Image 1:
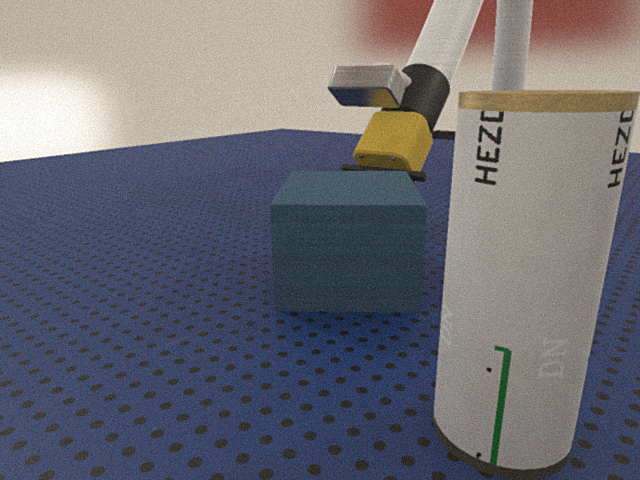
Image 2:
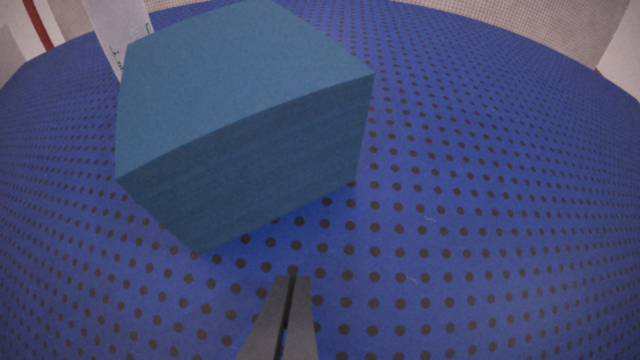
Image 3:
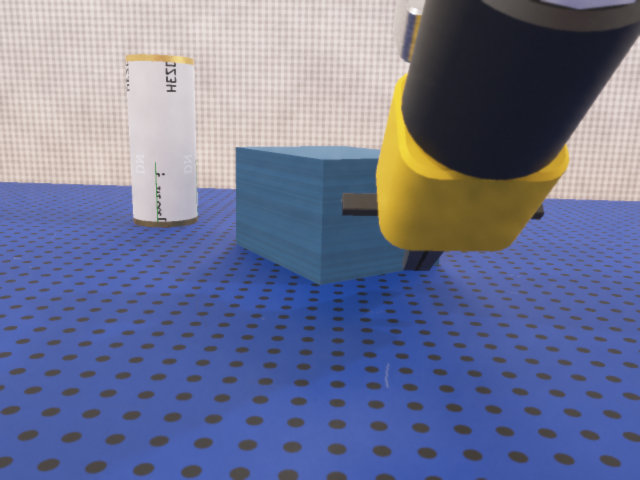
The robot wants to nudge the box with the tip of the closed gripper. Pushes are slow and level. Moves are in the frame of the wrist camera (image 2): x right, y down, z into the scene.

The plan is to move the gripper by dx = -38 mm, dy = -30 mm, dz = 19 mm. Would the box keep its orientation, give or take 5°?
No
